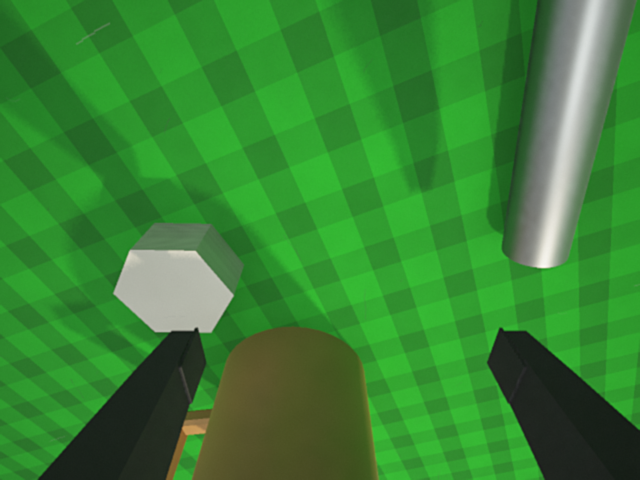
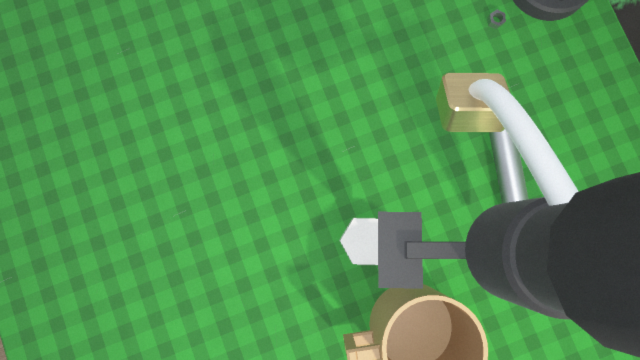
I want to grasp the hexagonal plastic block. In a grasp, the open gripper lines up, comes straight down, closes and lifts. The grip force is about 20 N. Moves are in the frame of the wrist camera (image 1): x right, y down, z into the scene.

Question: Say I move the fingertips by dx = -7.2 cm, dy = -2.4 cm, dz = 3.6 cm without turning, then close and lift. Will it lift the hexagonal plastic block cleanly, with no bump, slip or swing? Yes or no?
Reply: Yes

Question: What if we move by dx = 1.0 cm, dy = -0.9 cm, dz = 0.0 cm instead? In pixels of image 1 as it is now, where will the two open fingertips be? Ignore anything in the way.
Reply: (231, 320) and (521, 320)

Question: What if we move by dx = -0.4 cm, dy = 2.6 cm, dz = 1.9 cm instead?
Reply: (209, 393) and (460, 393)

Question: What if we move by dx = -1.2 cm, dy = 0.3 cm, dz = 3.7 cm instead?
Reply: (203, 327) and (425, 327)
